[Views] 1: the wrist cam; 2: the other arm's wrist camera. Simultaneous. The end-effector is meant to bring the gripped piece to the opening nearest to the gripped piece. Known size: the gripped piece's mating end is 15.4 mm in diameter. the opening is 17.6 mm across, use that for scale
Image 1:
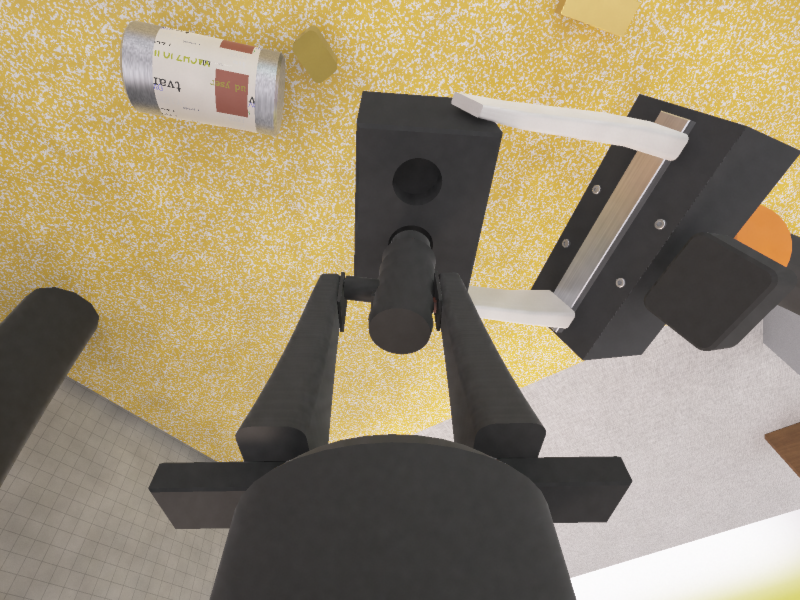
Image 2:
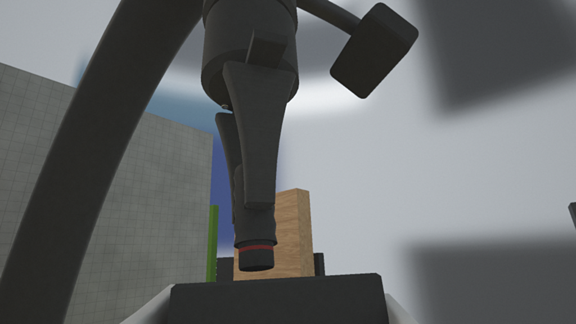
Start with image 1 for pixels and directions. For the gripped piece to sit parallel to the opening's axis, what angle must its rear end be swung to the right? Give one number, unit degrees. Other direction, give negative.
6

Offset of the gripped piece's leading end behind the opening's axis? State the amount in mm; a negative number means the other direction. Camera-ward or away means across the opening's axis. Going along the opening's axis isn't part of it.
-2.1

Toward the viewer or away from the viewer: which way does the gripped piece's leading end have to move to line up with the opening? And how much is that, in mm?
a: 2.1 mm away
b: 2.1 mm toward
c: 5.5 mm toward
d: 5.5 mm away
a

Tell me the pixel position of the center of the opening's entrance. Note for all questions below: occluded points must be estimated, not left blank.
x=410, y=245

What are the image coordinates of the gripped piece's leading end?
x=410, y=247

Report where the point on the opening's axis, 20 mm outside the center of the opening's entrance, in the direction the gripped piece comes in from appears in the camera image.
x=413, y=274

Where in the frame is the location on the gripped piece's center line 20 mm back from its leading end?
x=406, y=277

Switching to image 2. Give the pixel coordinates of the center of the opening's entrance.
x=252, y=280

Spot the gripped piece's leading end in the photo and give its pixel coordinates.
x=256, y=268

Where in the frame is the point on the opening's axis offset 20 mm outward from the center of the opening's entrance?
x=251, y=232

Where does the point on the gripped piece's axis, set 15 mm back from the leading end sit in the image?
x=255, y=233

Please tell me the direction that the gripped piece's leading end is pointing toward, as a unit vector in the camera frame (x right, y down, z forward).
[0.09, 0.87, -0.49]

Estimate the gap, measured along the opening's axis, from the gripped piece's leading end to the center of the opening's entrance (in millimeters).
4.7

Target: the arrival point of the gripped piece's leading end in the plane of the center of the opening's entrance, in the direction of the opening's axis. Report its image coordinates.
x=256, y=280

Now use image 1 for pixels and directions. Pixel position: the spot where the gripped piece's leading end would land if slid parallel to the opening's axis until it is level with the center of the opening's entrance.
x=410, y=240
